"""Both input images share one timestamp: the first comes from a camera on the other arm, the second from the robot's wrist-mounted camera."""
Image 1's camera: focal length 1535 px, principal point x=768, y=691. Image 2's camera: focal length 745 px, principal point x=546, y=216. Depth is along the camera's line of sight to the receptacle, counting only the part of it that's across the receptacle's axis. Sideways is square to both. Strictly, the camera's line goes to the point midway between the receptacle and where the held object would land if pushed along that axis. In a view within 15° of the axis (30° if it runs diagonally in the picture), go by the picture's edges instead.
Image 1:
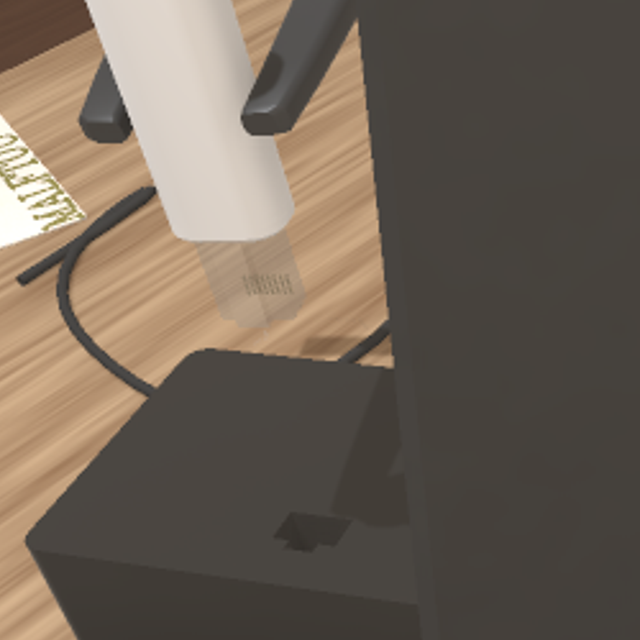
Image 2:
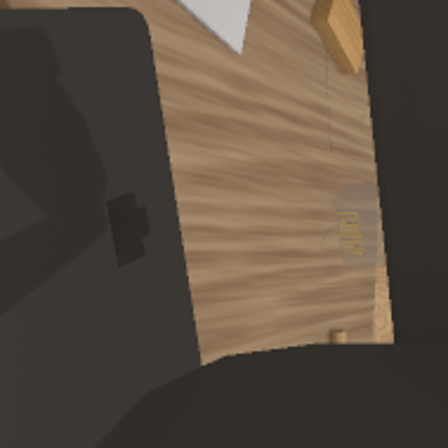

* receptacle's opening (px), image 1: x=312, y=528
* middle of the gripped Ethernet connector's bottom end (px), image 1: x=265, y=309
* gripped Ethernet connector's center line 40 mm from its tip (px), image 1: x=178, y=56
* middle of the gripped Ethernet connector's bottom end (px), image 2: x=345, y=223
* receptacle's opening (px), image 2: x=126, y=229
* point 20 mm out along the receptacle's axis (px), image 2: x=231, y=232
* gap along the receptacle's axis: 43 mm
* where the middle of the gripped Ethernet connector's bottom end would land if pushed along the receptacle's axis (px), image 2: x=110, y=217
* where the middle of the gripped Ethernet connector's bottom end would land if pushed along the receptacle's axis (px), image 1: x=336, y=518
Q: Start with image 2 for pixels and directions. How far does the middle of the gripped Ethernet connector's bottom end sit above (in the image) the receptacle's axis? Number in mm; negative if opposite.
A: +2
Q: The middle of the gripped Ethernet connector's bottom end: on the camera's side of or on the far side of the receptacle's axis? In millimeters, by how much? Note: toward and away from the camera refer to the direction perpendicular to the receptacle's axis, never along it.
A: camera's side, 4 mm
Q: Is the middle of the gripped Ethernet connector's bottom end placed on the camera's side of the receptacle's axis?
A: yes
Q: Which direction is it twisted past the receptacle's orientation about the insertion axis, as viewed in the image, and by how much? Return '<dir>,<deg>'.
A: counterclockwise,9
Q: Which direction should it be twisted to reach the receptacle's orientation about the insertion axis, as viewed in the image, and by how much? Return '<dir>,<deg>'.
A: clockwise,9
